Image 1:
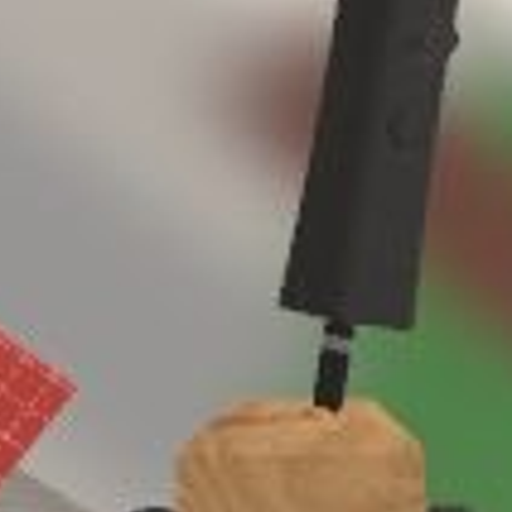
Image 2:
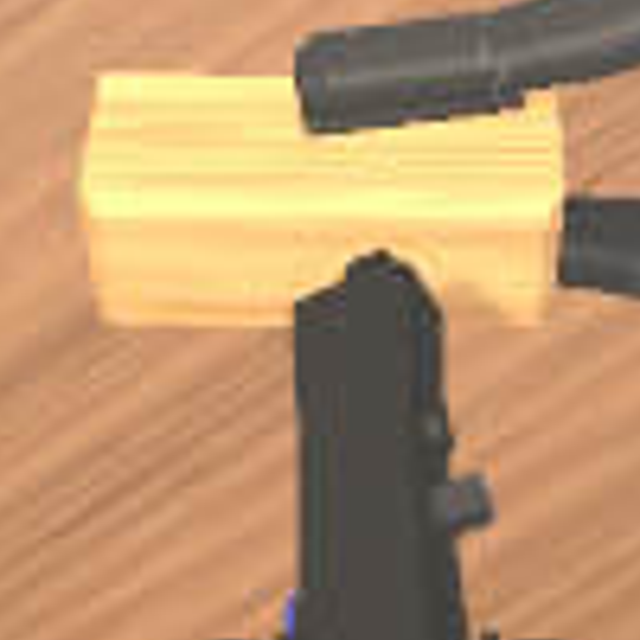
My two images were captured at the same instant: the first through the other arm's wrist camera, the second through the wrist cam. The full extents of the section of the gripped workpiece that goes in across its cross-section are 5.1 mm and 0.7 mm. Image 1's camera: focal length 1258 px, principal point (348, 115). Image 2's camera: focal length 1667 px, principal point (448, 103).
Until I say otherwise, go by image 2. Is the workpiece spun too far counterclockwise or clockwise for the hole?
Counterclockwise
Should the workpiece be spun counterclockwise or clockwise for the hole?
Clockwise
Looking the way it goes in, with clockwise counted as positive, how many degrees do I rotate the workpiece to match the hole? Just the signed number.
+27
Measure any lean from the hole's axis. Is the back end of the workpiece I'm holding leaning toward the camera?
Yes.
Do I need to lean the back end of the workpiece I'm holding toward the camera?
No.
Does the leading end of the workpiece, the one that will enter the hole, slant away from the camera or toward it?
away
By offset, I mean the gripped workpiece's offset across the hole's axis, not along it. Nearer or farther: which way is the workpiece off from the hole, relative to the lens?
Nearer
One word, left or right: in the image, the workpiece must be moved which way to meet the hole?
left
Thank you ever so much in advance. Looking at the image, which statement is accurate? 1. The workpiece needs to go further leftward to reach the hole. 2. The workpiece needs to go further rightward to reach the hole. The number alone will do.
1
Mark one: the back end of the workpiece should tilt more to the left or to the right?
left
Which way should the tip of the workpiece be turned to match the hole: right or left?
Right
